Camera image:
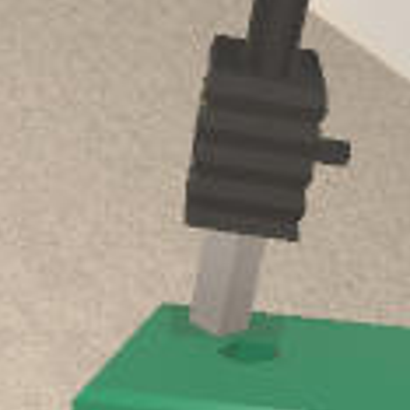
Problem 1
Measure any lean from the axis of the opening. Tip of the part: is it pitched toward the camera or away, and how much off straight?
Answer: Away, 13°
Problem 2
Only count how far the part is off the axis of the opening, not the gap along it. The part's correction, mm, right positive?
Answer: 4 mm
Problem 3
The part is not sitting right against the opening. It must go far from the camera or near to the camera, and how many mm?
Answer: Near to the camera, by 6 mm.
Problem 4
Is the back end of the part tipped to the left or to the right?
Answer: right
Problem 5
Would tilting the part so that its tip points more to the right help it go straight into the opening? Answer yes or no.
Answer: yes
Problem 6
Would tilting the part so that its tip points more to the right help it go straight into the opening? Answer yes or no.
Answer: yes
